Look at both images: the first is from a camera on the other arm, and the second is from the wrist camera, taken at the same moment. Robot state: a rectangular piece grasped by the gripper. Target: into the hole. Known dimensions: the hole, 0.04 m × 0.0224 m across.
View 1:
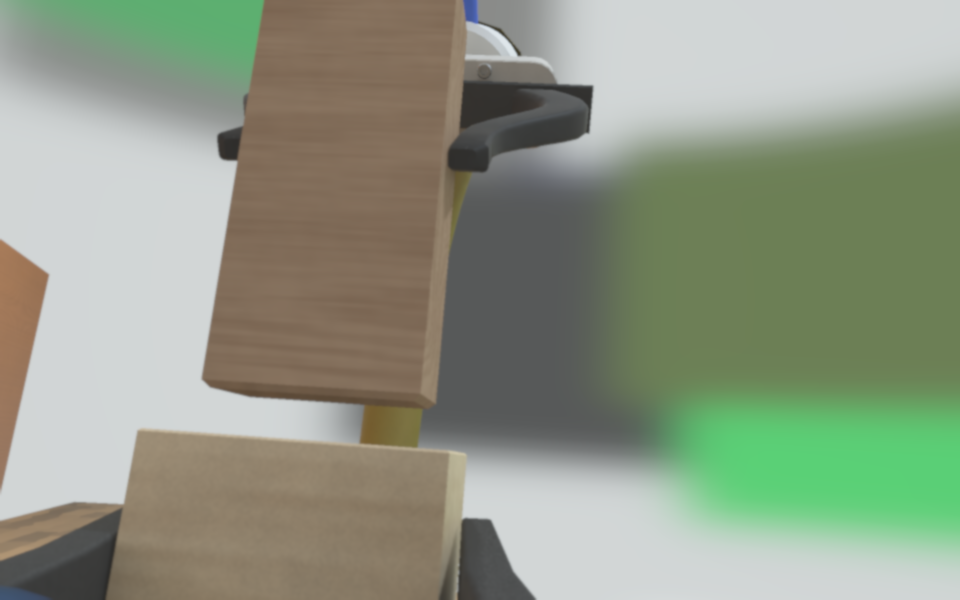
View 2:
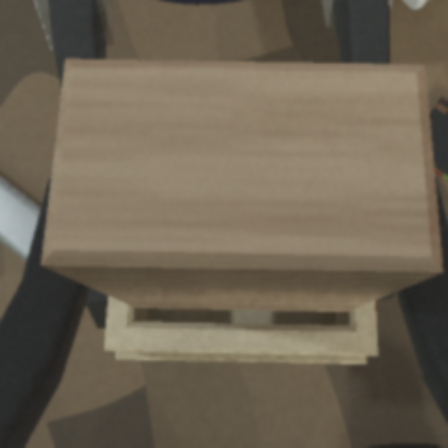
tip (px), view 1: [325, 399]
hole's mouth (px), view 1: [320, 442]
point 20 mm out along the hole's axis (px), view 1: [334, 331]
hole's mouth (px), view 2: [242, 257]
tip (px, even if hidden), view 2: [242, 250]
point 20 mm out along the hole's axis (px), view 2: [242, 245]
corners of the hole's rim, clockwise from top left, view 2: [141, 193], [345, 196], [350, 325], [132, 321]
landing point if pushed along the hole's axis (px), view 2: [242, 254]
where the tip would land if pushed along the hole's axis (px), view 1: [320, 442]
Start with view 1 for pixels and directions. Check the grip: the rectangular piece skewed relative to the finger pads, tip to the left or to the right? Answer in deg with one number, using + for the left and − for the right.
0
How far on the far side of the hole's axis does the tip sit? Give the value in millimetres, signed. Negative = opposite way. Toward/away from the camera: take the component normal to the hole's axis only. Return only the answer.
-0.5
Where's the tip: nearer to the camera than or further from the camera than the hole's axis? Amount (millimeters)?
nearer, 0.5 mm
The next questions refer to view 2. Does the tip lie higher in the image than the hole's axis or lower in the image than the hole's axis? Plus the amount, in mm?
higher, 0.5 mm
